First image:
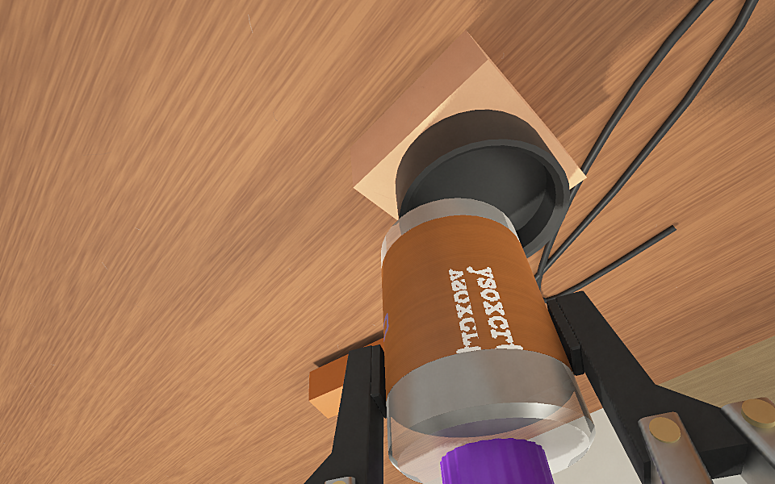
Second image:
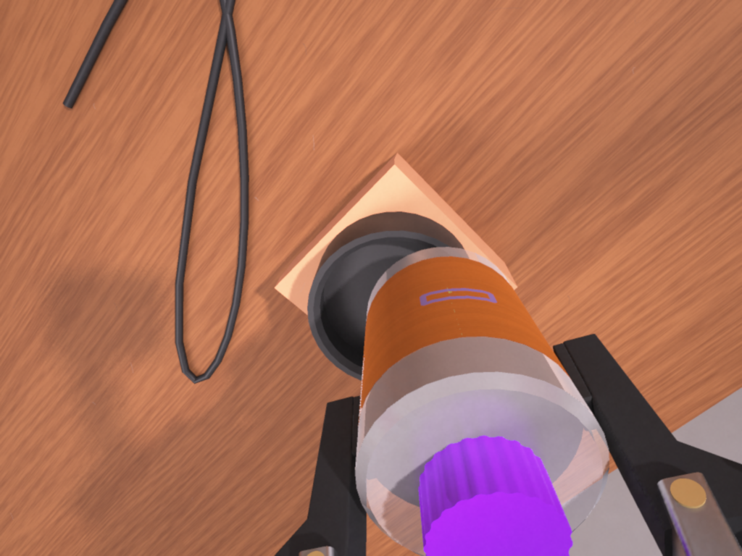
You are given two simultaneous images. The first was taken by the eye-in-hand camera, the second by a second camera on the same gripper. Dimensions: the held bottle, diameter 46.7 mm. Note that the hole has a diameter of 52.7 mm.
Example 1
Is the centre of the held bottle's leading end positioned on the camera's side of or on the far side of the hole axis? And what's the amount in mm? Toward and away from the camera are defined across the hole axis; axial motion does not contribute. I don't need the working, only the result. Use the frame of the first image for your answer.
Far side, 0.8 mm

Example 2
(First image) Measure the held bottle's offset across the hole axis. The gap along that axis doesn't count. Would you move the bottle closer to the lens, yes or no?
Yes

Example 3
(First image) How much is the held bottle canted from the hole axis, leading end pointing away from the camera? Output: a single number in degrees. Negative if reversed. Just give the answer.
-1

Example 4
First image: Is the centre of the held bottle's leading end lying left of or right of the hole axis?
Left
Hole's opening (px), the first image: (483, 216)
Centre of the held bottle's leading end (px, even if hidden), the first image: (447, 248)
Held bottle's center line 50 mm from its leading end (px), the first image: (475, 381)
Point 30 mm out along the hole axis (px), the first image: (505, 276)
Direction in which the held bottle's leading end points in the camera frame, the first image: [-0.04, -0.68, 0.73]
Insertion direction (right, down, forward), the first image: [-0.05, -0.66, 0.75]
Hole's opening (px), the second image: (395, 314)
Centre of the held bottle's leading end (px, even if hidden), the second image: (440, 314)
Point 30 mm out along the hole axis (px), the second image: (396, 365)
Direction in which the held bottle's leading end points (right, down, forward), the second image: [0.03, -0.38, 0.92]
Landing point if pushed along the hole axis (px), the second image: (437, 300)
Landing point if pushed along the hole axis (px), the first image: (443, 230)

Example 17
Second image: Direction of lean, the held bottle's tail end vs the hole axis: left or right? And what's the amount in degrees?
Right, 1 deg
